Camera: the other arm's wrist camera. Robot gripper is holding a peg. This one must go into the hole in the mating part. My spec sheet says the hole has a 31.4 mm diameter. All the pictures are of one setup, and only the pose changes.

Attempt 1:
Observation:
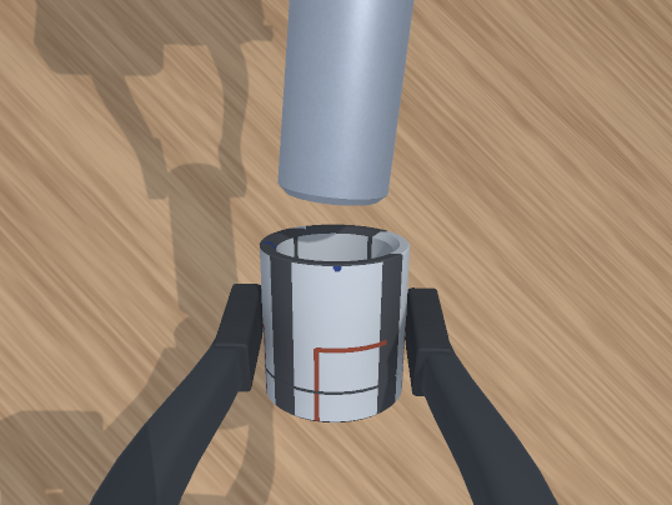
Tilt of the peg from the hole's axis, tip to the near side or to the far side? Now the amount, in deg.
0°
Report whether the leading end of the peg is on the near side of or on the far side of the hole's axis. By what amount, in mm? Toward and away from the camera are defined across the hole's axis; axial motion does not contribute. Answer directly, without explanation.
near side, 2.0 mm
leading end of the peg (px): [332, 195]
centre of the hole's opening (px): [334, 241]
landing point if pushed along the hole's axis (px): [332, 243]

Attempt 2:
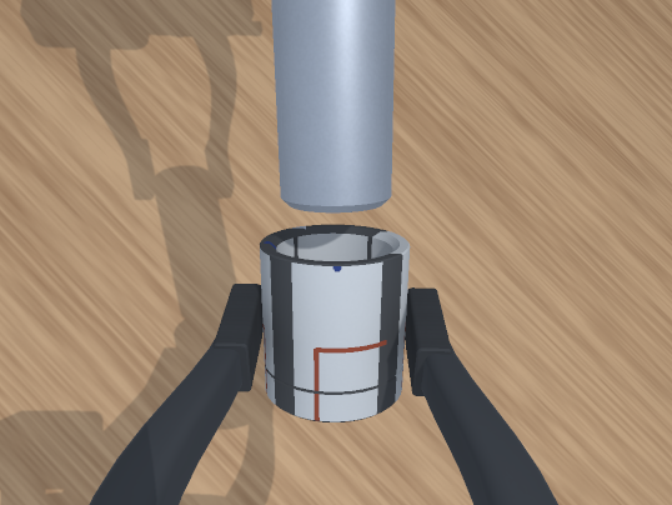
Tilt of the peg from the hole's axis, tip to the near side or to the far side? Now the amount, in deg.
near side, 1°
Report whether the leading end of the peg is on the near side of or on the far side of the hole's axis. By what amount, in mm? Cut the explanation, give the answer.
near side, 2.8 mm
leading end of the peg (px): [336, 203]
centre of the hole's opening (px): [334, 241]
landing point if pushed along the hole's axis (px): [335, 244]

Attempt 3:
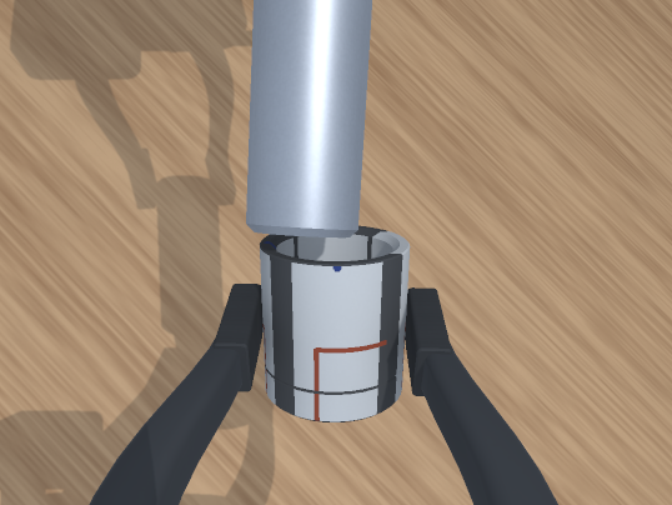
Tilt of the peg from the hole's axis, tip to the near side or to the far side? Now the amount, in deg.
near side, 13°
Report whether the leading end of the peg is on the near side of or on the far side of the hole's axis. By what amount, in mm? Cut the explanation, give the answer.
near side, 7.7 mm
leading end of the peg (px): [302, 234]
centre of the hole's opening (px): [334, 241]
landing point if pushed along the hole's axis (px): [302, 250]

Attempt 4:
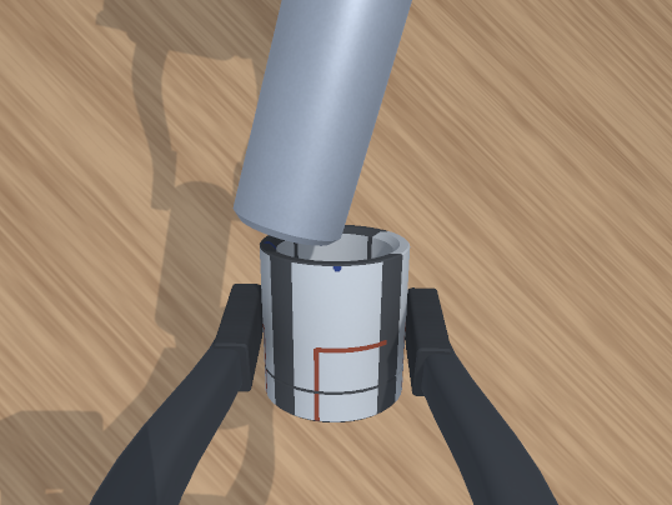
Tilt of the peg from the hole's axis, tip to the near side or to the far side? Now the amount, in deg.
near side, 2°
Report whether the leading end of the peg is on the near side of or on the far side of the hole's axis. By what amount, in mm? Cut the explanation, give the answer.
near side, 5.4 mm
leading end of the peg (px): [286, 229]
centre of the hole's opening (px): [334, 241]
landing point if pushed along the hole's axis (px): [286, 247]

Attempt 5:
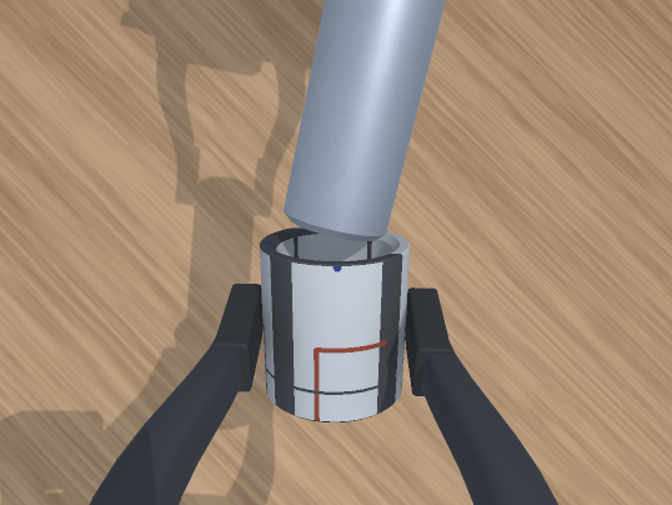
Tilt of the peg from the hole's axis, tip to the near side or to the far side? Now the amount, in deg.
near side, 4°
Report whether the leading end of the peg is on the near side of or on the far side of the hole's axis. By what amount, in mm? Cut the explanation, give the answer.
far side, 2.2 mm
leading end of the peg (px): [333, 228]
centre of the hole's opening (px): [334, 241]
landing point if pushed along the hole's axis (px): [333, 239]

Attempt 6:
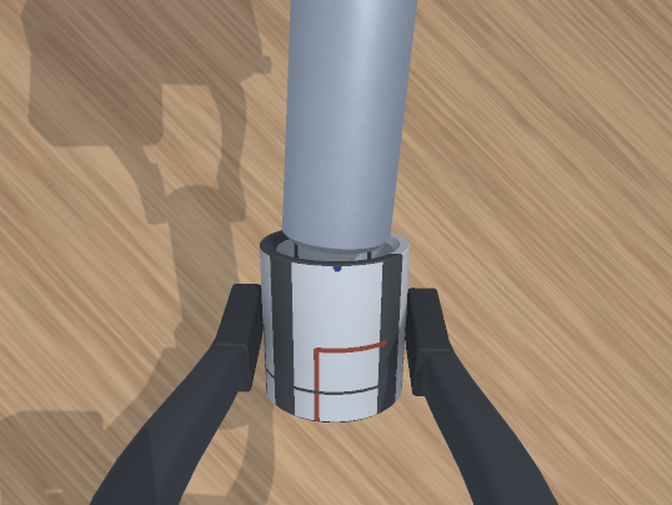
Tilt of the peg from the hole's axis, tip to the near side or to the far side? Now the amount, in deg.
far side, 2°
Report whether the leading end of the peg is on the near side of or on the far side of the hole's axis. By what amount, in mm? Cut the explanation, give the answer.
near side, 2.9 mm
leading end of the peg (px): [335, 239]
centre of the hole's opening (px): [334, 241]
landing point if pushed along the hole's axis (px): [335, 244]

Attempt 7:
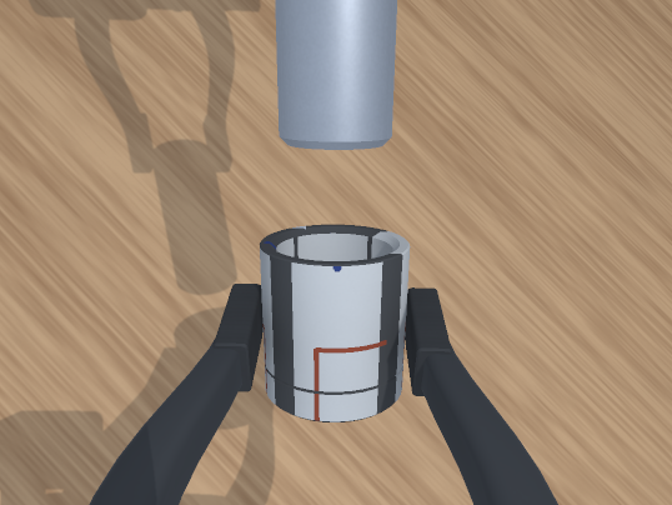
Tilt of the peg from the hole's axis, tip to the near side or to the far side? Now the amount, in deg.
0°
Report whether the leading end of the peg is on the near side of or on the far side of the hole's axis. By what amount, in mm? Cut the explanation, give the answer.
0.0 mm
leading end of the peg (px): [335, 144]
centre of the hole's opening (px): [334, 241]
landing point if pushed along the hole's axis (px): [334, 241]

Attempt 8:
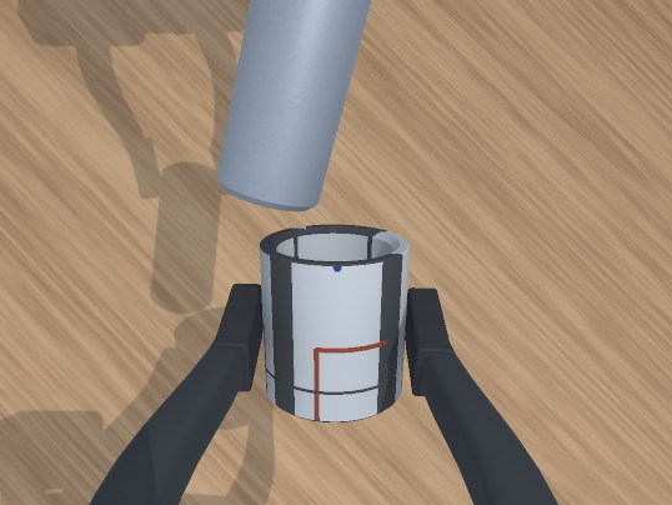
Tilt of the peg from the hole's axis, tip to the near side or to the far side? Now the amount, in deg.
far side, 2°
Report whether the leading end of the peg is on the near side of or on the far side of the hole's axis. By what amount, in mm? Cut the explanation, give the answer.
far side, 8.6 mm
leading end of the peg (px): [267, 196]
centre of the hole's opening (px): [334, 241]
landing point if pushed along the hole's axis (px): [268, 234]
